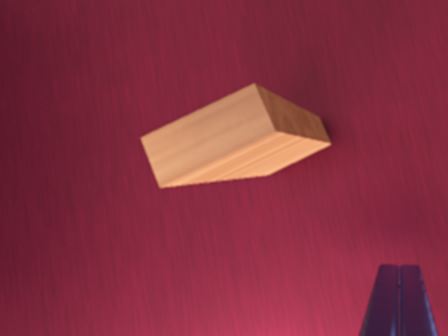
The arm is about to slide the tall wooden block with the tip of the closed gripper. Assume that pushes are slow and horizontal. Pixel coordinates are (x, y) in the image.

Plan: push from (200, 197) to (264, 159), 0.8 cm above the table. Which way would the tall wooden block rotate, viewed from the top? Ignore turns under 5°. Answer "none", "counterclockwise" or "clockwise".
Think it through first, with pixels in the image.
In the image, it goes mostly right.
The center of mass is at (263, 141). Projected to the push's height, it's at (289, 145).
The push's line passes through the center of mass.
Pushing right, through the center of mass, slides it with almost no turn.
Answer: none
